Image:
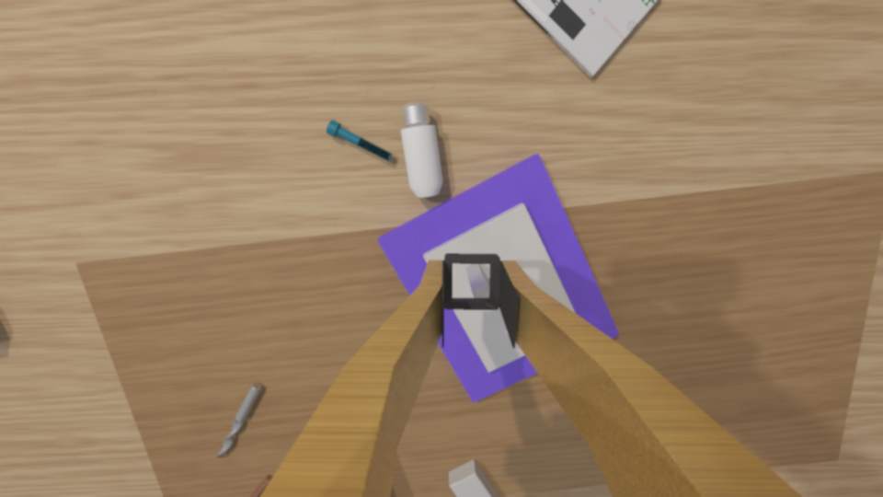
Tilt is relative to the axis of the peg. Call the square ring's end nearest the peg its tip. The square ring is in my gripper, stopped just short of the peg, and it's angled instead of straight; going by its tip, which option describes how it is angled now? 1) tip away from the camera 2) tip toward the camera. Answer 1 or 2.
1
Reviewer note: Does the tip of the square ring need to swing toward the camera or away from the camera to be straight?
The tip needs to swing 6° toward the camera.
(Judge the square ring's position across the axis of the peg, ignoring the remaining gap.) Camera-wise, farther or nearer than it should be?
Nearer
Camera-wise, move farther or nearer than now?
Farther
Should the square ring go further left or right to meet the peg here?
right
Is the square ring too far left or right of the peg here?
left
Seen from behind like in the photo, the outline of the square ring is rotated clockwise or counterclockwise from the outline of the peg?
clockwise
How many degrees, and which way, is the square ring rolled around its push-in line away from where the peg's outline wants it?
28° clockwise.
